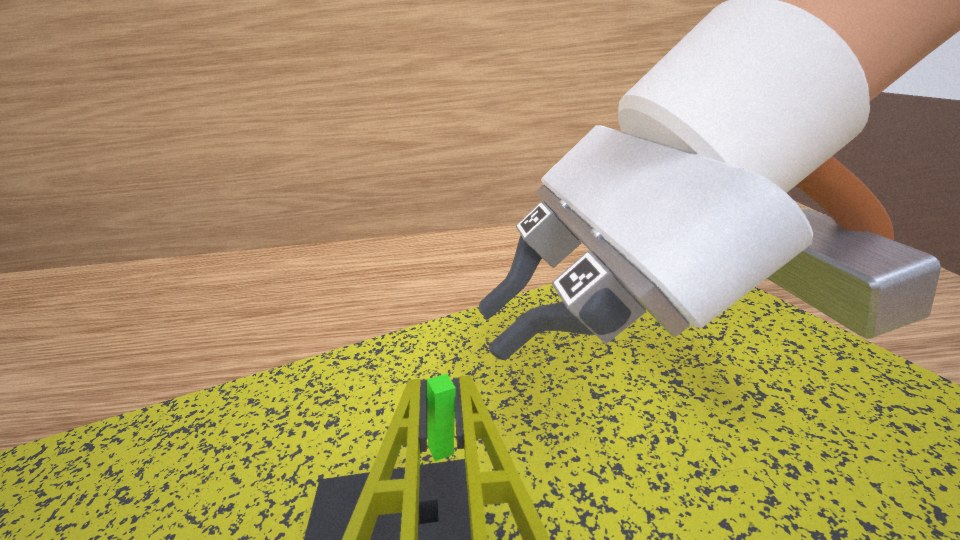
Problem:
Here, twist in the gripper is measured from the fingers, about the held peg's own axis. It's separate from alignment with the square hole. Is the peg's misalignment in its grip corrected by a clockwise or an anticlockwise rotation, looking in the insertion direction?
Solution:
Clockwise

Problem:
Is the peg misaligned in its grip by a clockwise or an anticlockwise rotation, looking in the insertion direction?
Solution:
Anticlockwise

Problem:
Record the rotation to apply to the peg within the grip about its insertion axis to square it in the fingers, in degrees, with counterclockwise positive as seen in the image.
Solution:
-21°

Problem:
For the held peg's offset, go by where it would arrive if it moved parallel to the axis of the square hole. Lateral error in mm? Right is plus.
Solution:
9.5 mm

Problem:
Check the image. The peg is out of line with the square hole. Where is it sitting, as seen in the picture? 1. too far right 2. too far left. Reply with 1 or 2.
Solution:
1

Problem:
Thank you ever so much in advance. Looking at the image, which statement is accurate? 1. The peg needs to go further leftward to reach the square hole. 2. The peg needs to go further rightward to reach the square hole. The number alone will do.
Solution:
1

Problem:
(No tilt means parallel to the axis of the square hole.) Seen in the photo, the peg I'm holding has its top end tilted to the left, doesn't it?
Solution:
No

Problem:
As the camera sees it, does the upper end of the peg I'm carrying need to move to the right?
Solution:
No

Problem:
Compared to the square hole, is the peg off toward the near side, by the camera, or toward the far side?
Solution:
Toward the far side, 8.0 mm.

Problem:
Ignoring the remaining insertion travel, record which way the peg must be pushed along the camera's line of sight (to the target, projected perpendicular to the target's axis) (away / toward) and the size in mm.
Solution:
Toward, 8.0 mm

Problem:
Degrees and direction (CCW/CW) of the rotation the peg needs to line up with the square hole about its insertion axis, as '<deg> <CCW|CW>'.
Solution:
21 CW

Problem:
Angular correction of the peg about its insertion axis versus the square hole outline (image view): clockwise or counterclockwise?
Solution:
clockwise

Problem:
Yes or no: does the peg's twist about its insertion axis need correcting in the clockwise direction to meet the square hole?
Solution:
Yes
